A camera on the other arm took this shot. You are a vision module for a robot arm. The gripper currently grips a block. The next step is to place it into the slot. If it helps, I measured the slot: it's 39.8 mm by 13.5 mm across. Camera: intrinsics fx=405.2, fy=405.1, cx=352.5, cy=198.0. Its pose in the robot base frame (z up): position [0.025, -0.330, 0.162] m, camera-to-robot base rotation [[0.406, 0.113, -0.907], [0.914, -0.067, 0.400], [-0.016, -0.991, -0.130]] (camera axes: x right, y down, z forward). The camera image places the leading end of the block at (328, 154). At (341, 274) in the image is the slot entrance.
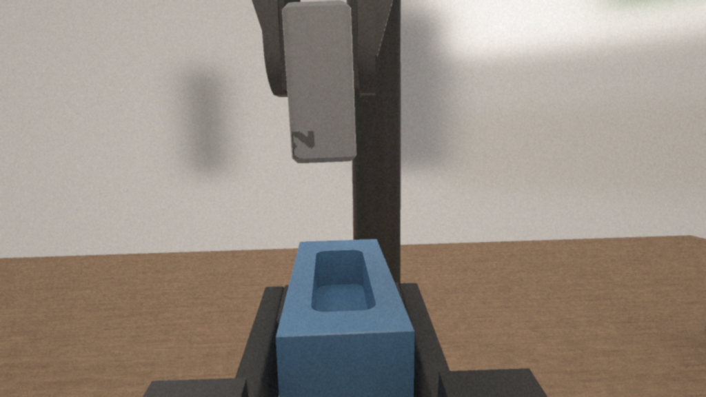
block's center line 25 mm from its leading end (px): (322, 37)
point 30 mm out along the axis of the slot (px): (338, 154)
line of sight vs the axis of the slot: 68.9°
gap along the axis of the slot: 30.2 mm
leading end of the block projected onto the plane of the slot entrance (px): (332, 281)
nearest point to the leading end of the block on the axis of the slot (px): (338, 153)
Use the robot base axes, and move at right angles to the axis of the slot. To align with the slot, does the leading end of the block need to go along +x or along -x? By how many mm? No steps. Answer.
-x, 3.2 mm
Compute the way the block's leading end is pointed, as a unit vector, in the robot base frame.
[-0.04, 0.04, -1.00]
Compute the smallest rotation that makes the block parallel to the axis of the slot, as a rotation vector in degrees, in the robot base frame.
[-1, 0, 0]
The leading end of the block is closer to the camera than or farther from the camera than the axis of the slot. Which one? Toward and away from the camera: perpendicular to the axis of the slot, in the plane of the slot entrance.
closer
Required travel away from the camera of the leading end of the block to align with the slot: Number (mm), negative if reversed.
4.3
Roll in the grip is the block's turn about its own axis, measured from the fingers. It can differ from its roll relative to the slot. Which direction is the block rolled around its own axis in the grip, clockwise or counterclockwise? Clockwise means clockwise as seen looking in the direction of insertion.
counterclockwise
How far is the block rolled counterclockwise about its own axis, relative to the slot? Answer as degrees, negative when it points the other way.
-2.7
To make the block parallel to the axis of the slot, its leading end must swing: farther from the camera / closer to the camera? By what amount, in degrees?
0.0°
